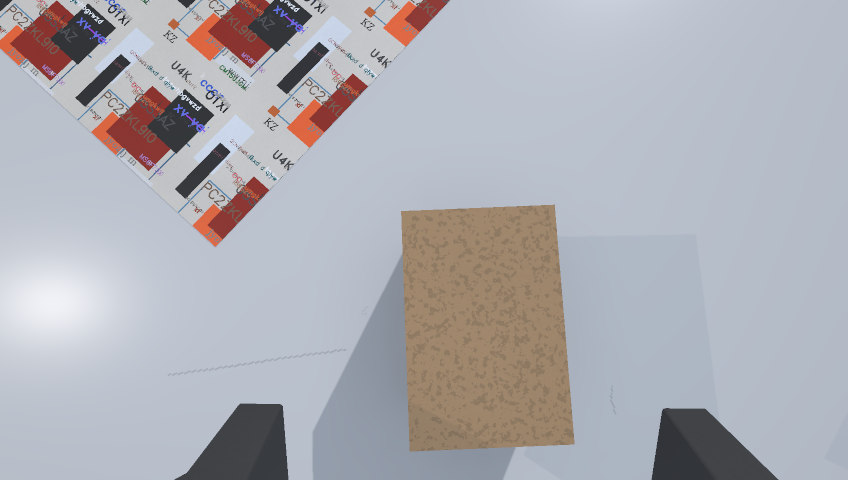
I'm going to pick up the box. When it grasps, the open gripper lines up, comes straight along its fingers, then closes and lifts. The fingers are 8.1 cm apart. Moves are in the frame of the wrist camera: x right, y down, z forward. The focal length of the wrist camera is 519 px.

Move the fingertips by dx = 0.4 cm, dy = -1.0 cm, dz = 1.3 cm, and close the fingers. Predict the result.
The fingers miss it, and close on air.

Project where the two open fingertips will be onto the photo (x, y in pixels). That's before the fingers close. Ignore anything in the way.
[316, 385] and [648, 389]

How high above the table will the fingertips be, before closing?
6.3 cm

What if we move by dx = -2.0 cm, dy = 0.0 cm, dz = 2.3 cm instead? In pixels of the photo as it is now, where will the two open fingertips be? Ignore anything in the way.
[232, 411] and [539, 415]

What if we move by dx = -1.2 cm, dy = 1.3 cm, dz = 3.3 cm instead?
[274, 447] and [561, 450]

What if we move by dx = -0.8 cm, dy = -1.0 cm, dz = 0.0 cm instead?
[248, 399] and [618, 403]

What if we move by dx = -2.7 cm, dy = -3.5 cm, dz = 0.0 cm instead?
[161, 286] and [530, 290]

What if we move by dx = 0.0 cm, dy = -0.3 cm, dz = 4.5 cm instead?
[324, 376] and [590, 379]
